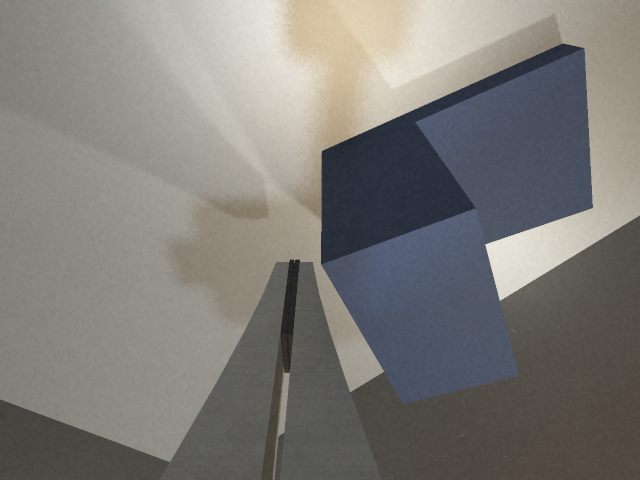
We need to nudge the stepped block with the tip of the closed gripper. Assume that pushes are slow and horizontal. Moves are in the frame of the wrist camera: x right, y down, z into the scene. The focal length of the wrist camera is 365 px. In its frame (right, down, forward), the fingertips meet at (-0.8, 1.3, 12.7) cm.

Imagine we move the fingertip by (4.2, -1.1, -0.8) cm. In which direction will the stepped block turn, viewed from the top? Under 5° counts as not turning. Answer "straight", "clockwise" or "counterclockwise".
counterclockwise

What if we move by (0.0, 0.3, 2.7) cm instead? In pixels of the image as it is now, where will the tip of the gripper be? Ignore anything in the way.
(300, 277)
